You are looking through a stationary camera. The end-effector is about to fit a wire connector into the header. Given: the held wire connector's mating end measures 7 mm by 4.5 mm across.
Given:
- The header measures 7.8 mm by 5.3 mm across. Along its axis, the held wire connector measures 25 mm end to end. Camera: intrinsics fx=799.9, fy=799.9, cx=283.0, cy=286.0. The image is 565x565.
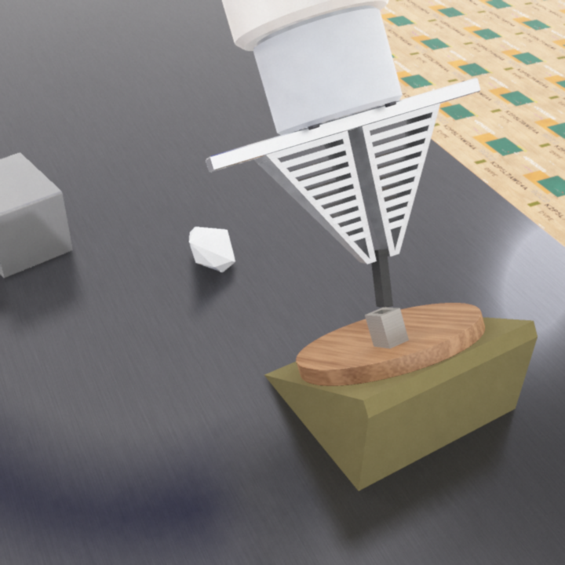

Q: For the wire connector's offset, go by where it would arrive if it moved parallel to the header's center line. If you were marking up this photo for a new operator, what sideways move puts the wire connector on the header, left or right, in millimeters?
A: Left, 1.7 mm
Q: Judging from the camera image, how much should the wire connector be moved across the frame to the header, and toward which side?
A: 1.7 mm toward the left
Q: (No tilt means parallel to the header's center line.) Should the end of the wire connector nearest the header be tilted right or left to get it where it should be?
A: right
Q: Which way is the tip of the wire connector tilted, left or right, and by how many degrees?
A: Left, 9 degrees
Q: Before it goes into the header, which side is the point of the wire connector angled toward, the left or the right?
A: It's angled toward the left.
